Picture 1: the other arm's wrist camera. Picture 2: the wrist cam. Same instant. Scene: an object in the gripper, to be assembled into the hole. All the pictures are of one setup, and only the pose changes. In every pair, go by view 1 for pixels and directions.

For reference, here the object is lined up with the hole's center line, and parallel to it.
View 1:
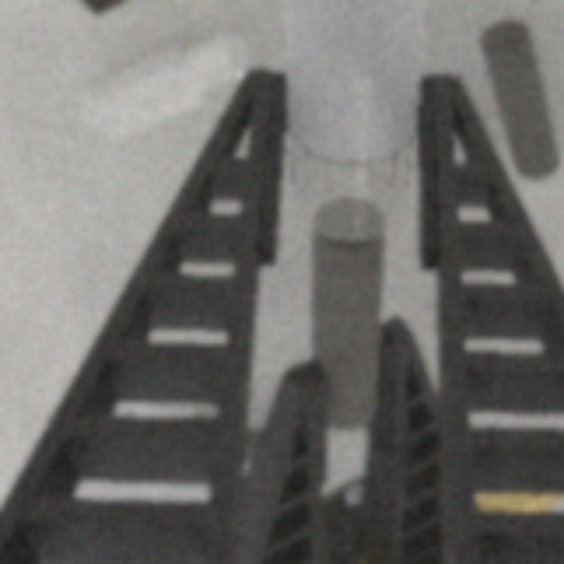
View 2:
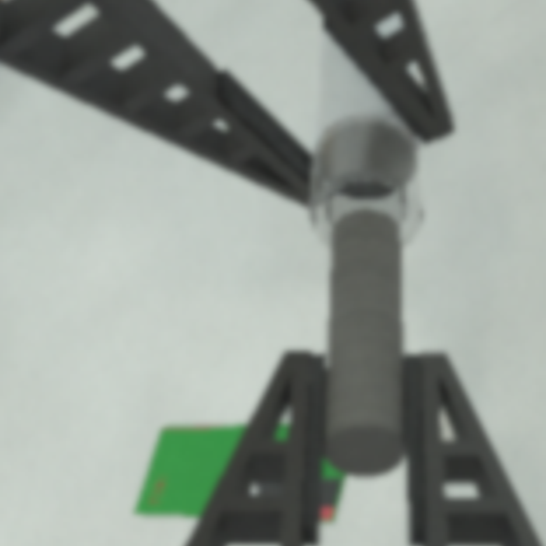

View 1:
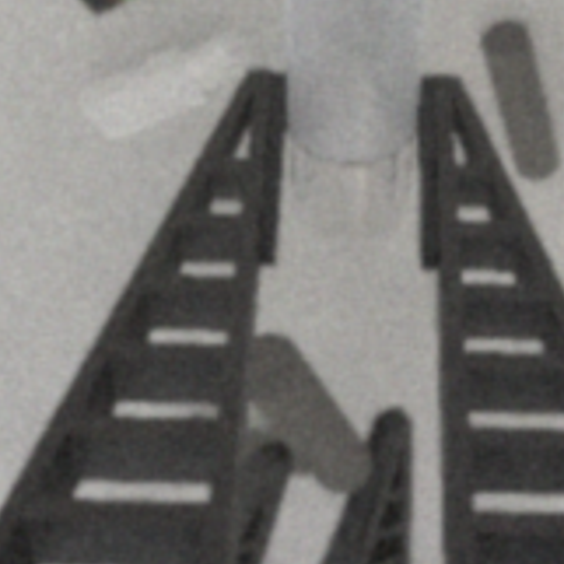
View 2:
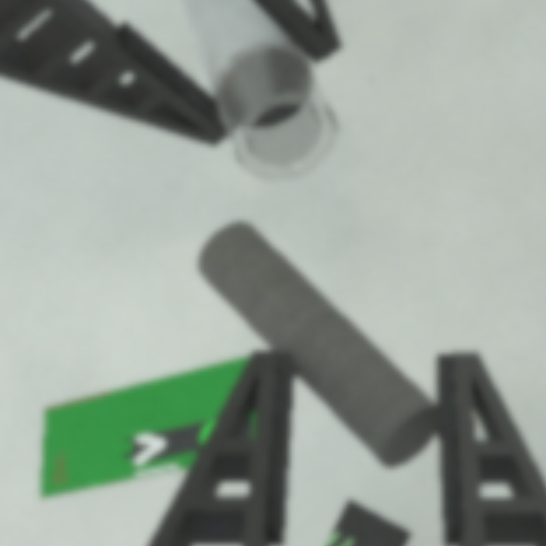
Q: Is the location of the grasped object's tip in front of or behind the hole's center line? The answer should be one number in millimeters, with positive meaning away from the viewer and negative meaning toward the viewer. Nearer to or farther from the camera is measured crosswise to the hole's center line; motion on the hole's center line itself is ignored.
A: -9.2

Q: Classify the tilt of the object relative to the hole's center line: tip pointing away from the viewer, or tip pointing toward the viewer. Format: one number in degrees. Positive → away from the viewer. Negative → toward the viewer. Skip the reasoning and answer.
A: -14
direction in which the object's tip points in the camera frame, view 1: [-0.27, -0.57, -0.78]
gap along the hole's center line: 24.9 mm

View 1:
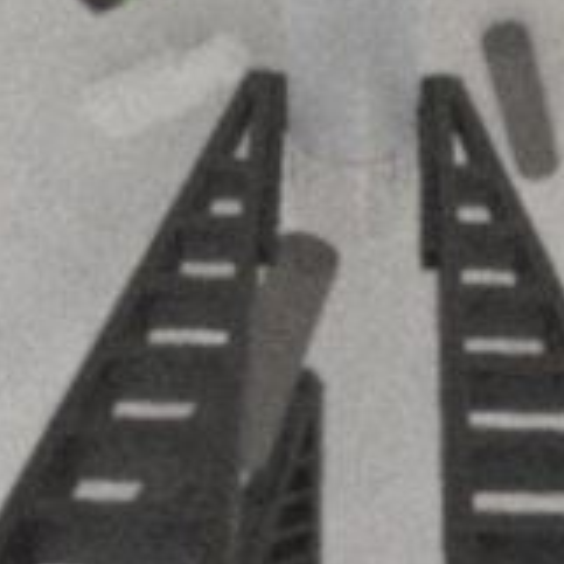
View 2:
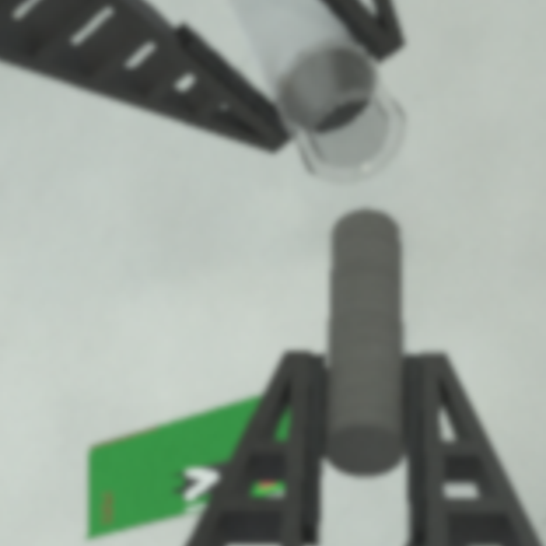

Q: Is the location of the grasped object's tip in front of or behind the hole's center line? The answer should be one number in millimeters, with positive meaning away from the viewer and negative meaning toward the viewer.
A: 4.0

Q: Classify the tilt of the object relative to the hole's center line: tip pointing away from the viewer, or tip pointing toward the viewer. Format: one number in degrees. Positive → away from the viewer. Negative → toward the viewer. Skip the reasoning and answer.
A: 10
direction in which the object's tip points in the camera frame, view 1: [0.29, -0.83, -0.47]
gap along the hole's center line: 15.1 mm

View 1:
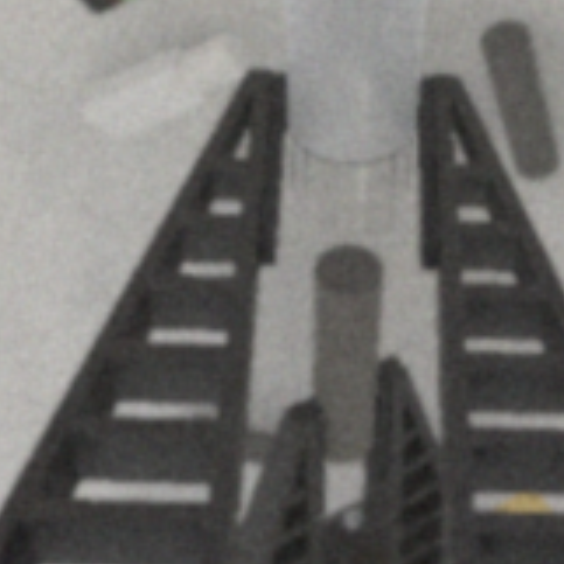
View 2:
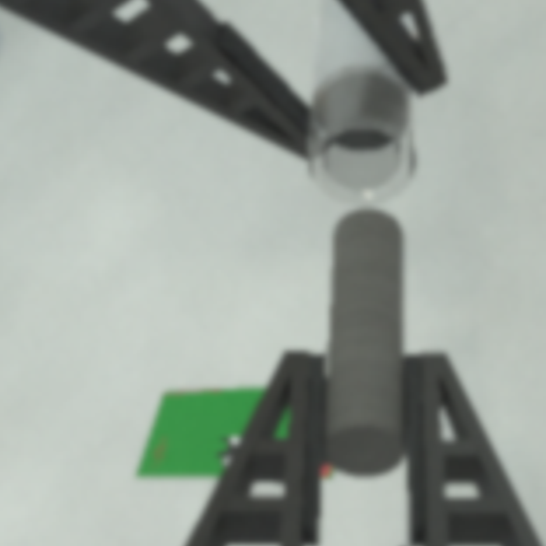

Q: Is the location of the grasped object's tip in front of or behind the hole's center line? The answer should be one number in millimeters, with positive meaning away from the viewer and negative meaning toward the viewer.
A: 1.6

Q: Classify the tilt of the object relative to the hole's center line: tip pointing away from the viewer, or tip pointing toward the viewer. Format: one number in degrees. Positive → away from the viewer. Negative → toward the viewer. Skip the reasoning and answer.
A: 0
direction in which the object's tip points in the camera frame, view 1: [0.03, -0.77, -0.64]
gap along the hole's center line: 16.1 mm

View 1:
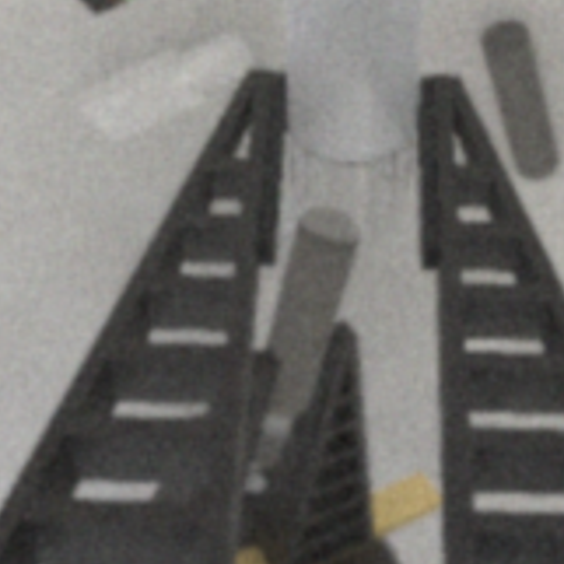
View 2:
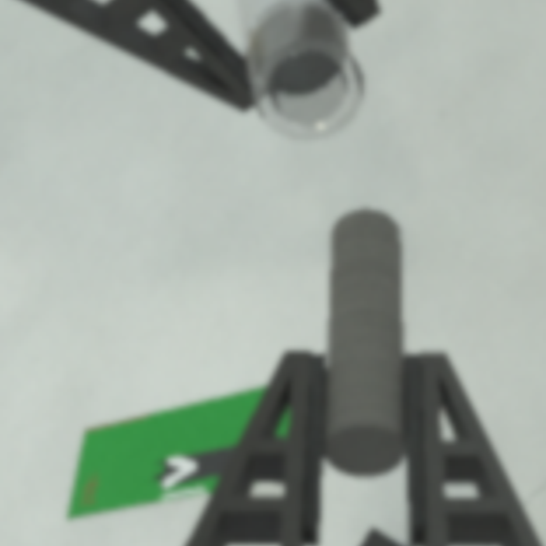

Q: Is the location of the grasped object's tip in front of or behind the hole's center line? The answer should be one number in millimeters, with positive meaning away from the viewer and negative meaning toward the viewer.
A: 14.1

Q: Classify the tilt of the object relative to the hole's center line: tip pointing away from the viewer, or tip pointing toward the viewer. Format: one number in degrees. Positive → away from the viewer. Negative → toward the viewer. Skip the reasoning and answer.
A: 1
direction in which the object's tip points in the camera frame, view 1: [0.21, -0.76, -0.61]
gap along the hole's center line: 20.2 mm
